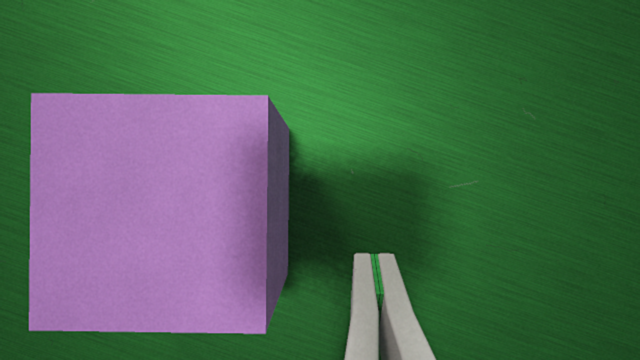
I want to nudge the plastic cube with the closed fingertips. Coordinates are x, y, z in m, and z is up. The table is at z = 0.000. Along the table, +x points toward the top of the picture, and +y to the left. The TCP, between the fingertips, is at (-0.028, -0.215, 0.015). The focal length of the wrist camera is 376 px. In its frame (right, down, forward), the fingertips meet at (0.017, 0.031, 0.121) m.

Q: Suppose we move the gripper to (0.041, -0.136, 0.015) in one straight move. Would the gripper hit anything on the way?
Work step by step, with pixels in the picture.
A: Path of the gripper's tip: (371, 277) to (124, 62)
Height above the table: 0.015 m to 0.015 m
After 0.022 m, a finger hits the plastic cube at (264, 333).
Answer: Yes

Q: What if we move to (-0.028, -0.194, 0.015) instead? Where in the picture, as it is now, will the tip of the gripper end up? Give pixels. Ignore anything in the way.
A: (304, 277)
